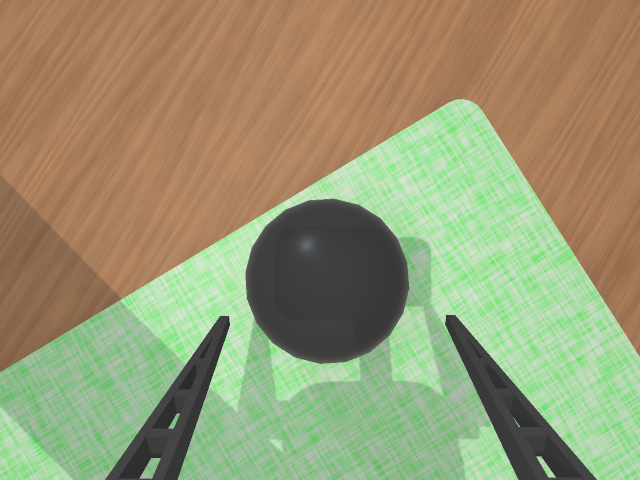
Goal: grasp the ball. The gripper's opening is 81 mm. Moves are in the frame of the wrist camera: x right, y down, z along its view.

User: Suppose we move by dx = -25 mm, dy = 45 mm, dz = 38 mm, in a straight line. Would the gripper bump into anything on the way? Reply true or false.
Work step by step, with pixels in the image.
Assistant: Path of the gripper's tip: (337, 320) to (279, 401)
Height above the table: 62 mm to 21 mm
Nothing is in the way.
Answer: false
